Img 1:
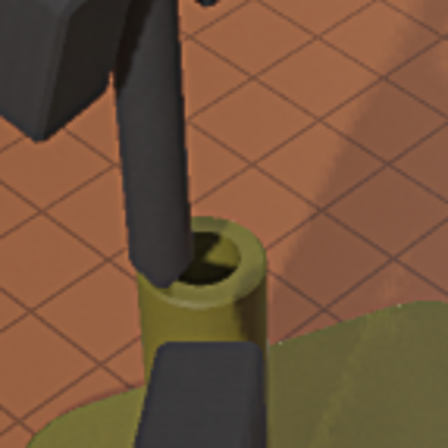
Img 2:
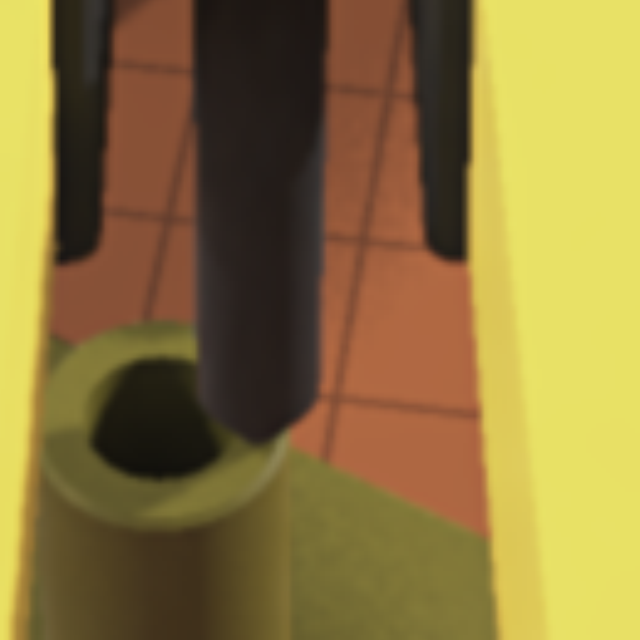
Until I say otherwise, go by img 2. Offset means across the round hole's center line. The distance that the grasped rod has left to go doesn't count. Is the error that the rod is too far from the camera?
No
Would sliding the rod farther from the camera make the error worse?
No
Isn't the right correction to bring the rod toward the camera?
No
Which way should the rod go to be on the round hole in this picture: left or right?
left
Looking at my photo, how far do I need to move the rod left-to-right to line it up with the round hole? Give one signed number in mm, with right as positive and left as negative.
-4.6 mm
